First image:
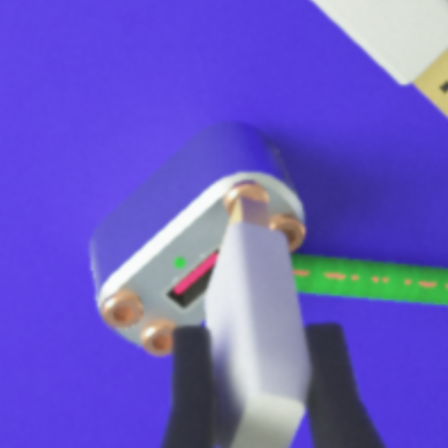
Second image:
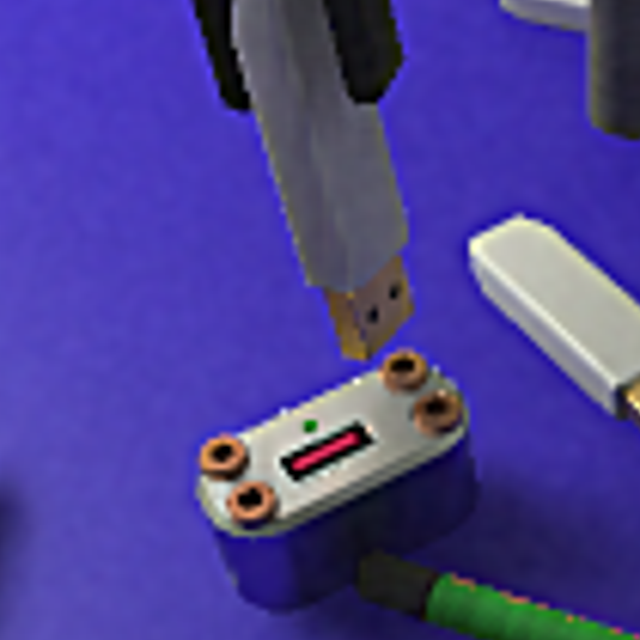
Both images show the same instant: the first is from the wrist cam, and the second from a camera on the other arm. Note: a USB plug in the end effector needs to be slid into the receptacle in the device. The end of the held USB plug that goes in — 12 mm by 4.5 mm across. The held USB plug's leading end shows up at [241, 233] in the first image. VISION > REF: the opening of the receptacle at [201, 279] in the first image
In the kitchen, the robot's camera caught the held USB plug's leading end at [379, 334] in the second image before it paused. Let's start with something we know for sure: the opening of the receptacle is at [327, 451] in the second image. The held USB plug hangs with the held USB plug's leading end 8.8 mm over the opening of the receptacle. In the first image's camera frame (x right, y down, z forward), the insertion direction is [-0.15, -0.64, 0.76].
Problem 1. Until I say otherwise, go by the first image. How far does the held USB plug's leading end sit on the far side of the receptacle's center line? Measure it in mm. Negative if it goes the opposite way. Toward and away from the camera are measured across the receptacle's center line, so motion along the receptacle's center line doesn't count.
-12.5
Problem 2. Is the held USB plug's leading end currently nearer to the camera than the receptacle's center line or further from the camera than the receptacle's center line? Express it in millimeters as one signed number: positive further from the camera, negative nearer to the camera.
-12.5
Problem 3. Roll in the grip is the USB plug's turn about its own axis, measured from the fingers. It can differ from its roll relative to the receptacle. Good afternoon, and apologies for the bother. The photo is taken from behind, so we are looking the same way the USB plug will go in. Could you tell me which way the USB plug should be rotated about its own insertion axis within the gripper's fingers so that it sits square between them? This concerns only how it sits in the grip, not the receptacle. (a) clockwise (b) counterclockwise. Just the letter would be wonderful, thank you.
b
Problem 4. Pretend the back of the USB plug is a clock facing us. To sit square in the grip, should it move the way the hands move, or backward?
It should move backward, 17°.
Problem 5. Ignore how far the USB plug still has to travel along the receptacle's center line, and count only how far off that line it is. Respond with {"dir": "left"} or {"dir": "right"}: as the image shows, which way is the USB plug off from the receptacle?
{"dir": "right"}
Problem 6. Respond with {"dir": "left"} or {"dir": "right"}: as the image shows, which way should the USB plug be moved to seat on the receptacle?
{"dir": "left"}
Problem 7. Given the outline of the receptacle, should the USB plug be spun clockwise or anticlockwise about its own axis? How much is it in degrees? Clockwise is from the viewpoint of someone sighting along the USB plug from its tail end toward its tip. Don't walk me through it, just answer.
clockwise, 30°
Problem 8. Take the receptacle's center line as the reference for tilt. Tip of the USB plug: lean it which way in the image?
Left
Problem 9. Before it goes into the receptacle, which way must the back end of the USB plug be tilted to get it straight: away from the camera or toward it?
The back end must be tilted 9° away from the camera.
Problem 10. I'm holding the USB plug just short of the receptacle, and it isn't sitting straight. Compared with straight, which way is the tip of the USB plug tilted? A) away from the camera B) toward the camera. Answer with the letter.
A
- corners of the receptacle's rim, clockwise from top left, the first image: [164, 294], [218, 247], [237, 263], [184, 309]
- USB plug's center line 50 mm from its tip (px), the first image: [262, 416]
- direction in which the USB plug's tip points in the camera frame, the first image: [-0.01, -0.54, 0.84]
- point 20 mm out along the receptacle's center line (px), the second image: [302, 348]
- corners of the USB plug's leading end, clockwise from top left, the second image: [389, 306], [416, 311], [369, 363], [342, 357]
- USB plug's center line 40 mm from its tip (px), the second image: [307, 71]
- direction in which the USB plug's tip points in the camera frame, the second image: [0.19, 0.78, 0.60]
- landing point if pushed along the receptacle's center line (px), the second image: [387, 378]
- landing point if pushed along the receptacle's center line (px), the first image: [231, 203]
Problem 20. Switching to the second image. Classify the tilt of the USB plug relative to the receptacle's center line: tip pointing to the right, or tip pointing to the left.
right
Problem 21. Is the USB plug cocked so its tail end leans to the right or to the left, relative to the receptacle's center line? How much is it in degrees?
left, 4°
